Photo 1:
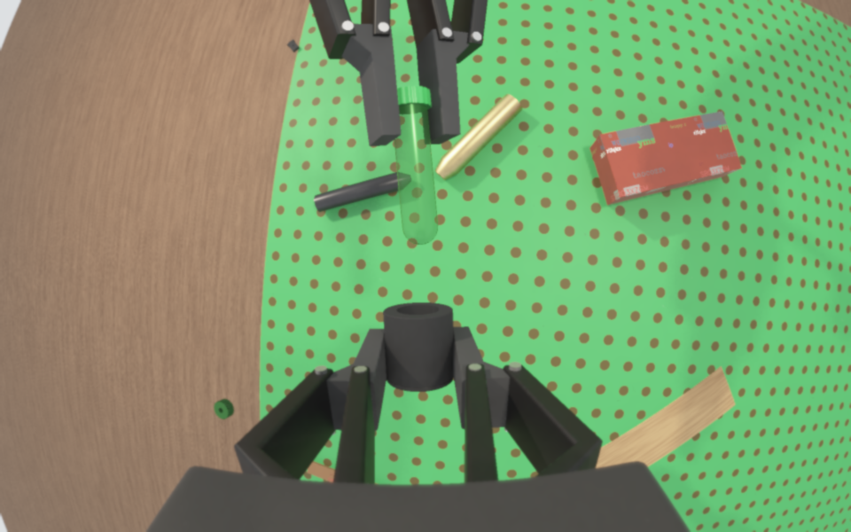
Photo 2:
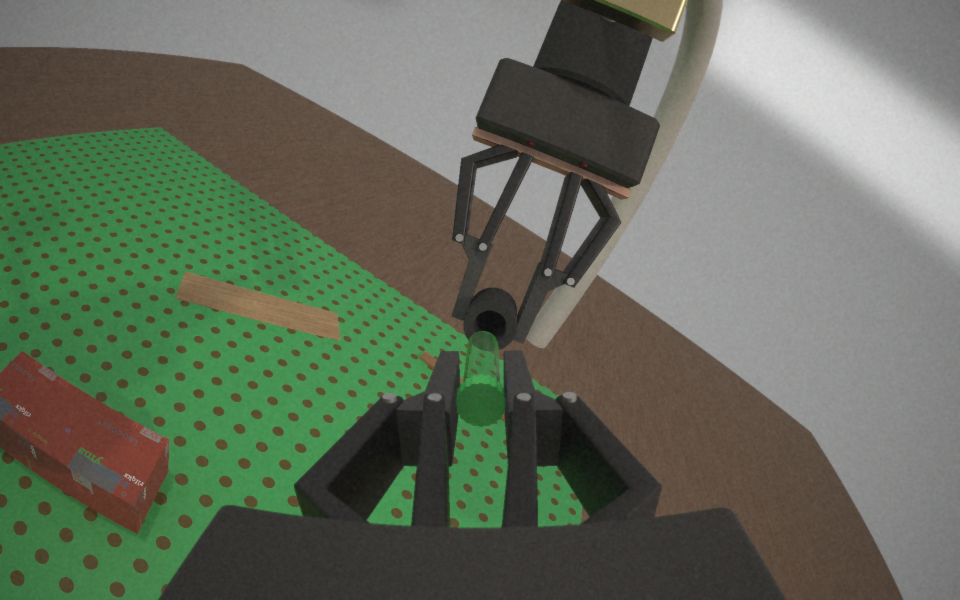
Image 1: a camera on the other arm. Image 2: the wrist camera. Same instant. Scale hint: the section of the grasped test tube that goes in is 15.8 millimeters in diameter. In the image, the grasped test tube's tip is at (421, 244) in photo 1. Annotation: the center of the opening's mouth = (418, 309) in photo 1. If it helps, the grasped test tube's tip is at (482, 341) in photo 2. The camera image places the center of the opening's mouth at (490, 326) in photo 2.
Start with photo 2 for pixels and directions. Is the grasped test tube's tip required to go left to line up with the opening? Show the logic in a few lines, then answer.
Tip at (482, 341), opening at (490, 326)
Gap along the axis ≈ 29.4 mm
Pushed straight in, it lands at (486, 323)
Its miss has a component of 3.9 px left
Scale that way ≈ 1.7 px/mm
Offset = 3.9 / 1.7 = 2.3 mm
Answer: No
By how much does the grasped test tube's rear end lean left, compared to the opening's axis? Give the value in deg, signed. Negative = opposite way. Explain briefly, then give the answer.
Tip at (482, 341)
50 mm back along its center line: (481, 383)
If it were straight, that would be at (474, 381)
The difference has a component of 7.8 px right
At about 2.37 px/mm, that's 7.8 / 2.37 = 3.3 mm
Its rear end leans asin(3.3 / 50) = 4° that way, so its tip points left
Answer: -4
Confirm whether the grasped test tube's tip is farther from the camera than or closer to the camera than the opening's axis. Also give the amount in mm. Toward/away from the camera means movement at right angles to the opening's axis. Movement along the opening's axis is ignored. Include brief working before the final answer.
Photo 2: tip at (482, 341), opening at (490, 326)
Photo 1: tip at (421, 244), opening at (418, 309)
Let g be the gap along the axis, d the offset away from photo 2's camera, and s the offset to the right in photo 2
s ≈ -2.3 mm
In photo 2 it looks 8.2 mm out along the axis: 0.32 g + 0.95 d + 0.01 s = 8.2
In photo 1 it looks 28.5 mm out along the axis: 0.97 g + 0.23 d - 0.04 s = 28.5
Solving: g = 29.6 mm, d = -1.3 mm
Answer: 1.3 mm closer
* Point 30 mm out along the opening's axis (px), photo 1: (416, 243)
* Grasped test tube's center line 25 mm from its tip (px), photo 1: (416, 187)
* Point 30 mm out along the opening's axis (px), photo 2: (486, 344)
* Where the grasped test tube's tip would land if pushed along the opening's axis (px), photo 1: (423, 309)
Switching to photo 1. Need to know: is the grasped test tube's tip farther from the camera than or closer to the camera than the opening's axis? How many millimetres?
0.8 mm closer
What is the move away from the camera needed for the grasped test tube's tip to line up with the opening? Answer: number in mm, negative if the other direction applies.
0.8
